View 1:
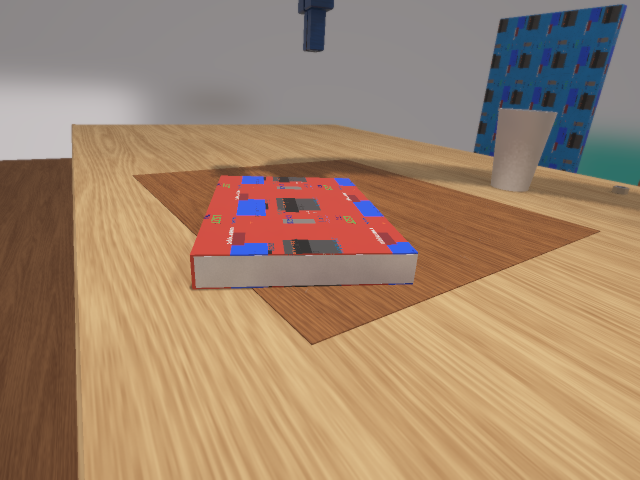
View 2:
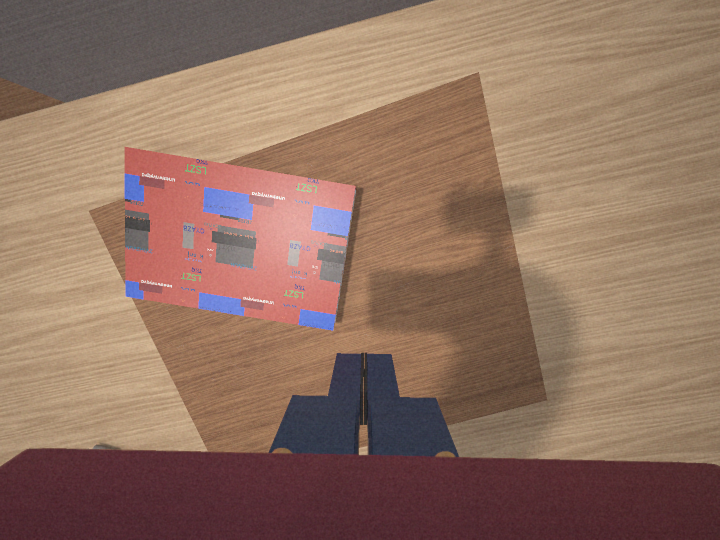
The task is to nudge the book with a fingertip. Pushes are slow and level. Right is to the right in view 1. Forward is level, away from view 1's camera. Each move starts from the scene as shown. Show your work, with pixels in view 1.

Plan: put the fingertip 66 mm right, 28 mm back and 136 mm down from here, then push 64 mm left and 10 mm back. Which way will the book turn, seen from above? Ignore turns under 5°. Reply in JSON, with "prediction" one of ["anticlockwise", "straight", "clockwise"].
Center of mass: (294, 217)
Path: (367, 190) to (308, 189)
Looking along the push, its line passes 88 mm right of the center of mass.
Pushing on the right turns it counterclockwise.
Answer: {"prediction": "anticlockwise"}

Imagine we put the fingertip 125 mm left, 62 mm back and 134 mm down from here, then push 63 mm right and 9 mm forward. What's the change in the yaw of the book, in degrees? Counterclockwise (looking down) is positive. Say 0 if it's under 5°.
Center of mass: (294, 217)
Path: (180, 187) to (245, 188)
Looking along the push, its line passes 82 mm left of the center of mass.
Pushing on the left turns it clockwise.
Answer: -13

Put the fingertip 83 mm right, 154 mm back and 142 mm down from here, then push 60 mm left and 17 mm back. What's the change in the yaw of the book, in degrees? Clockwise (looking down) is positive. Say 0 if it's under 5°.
Center of mass: (294, 217)
Path: (405, 239) to (330, 243)
Looking along the push, its line passes 49 mm left of the center of mass.
Pushing on the left turns it clockwise.
Answer: 19

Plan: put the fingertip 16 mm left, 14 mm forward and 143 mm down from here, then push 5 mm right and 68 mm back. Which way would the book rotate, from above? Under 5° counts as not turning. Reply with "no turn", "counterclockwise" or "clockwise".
Center of mass: (294, 217)
Path: (294, 184) to (295, 200)
Looking along the push, its line passes 2 mm left of the center of mass.
That leaves almost no lever to turn it.
Answer: no turn
